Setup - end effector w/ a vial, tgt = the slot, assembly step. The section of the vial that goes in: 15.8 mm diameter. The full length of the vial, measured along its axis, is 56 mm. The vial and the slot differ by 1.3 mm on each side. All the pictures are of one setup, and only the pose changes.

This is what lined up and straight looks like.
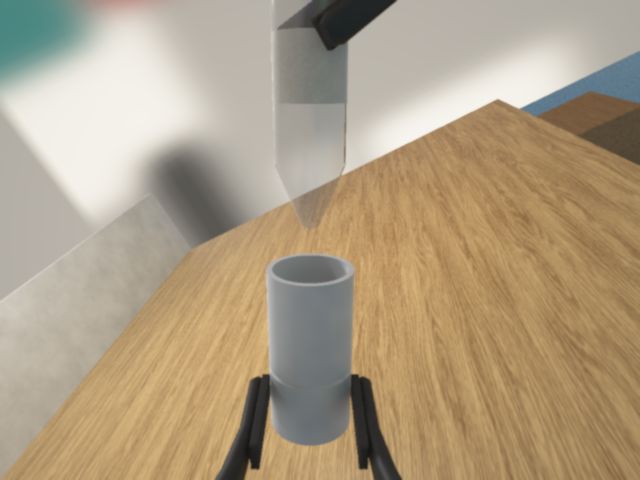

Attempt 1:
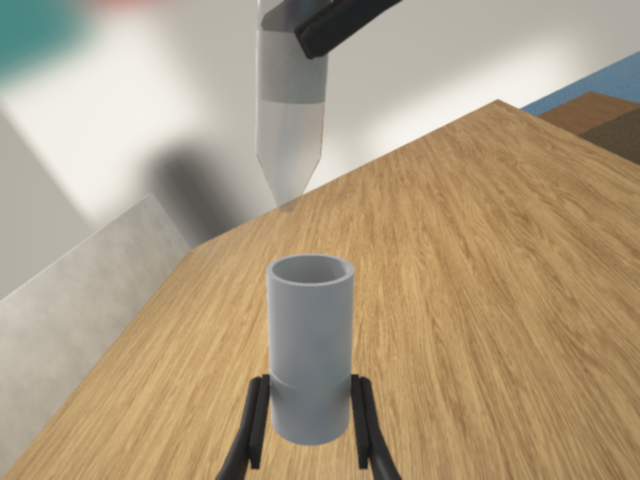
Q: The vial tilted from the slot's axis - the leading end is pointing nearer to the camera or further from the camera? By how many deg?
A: Further, 8°
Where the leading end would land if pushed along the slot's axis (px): (287, 253)
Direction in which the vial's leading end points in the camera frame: [-0.07, 0.90, 0.43]

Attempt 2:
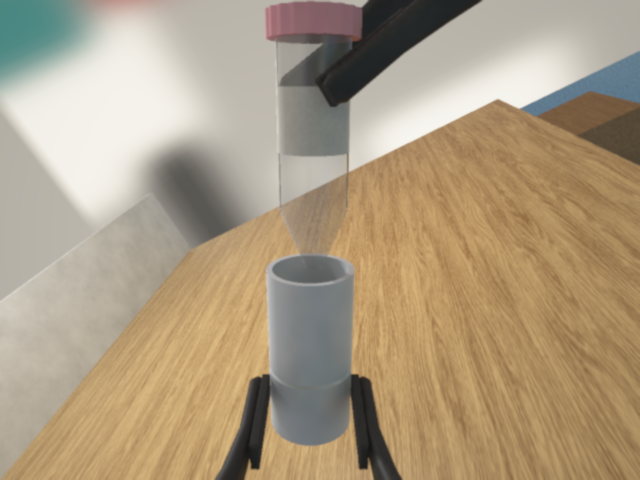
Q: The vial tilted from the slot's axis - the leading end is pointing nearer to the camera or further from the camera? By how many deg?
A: 0°
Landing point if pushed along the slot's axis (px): (313, 267)
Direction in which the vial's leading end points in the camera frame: [0.00, 0.95, 0.31]

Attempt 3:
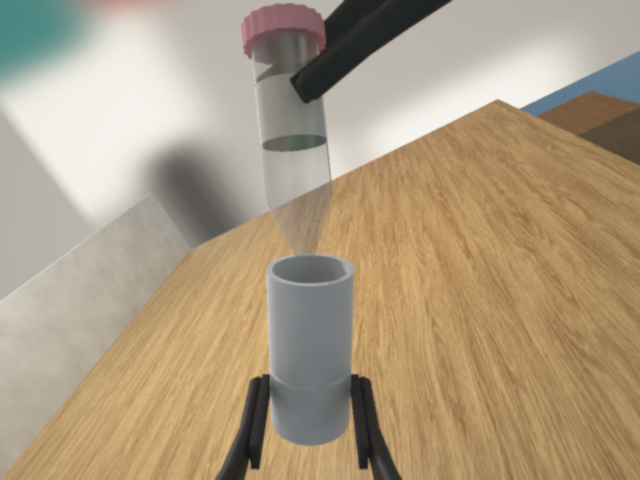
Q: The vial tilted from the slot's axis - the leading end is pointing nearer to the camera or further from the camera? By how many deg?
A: Nearer, 20°
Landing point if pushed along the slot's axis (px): (305, 270)
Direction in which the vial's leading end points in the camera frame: [0.10, 0.99, -0.03]

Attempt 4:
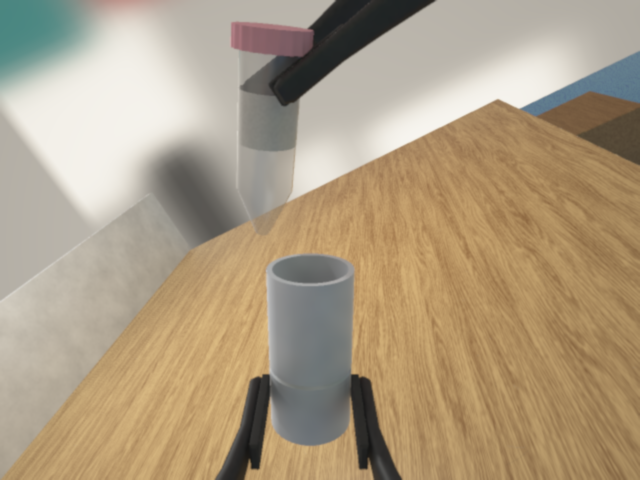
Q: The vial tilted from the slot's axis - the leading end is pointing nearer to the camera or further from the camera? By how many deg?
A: Further, 10°
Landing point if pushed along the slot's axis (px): (262, 234)
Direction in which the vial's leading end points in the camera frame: [-0.10, 0.88, 0.47]

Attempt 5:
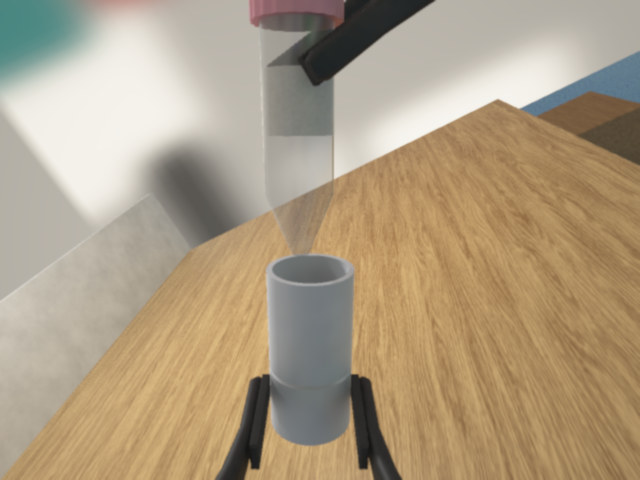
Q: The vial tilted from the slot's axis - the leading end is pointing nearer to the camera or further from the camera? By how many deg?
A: Nearer, 4°
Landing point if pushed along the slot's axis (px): (300, 268)
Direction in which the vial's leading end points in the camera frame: [0.01, 0.97, 0.24]

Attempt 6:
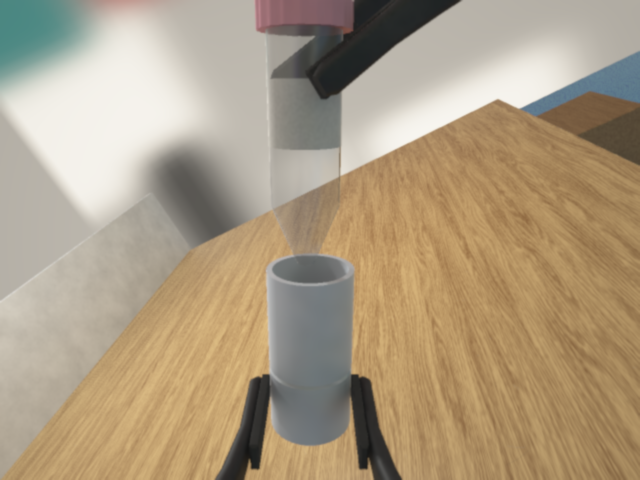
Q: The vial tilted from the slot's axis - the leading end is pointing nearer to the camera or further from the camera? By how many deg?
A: 0°
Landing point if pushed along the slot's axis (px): (305, 269)
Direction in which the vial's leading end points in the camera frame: [0.00, 0.95, 0.31]

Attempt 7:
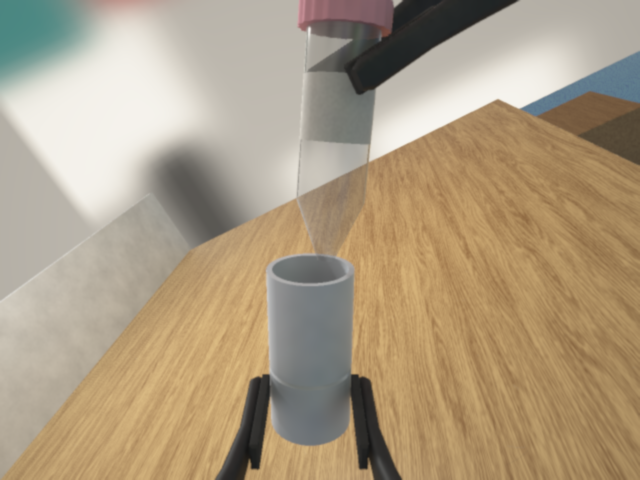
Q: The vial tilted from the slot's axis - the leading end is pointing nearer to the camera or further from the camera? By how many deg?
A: Nearer, 4°
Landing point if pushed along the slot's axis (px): (325, 268)
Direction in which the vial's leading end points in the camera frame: [-0.07, 0.97, 0.24]
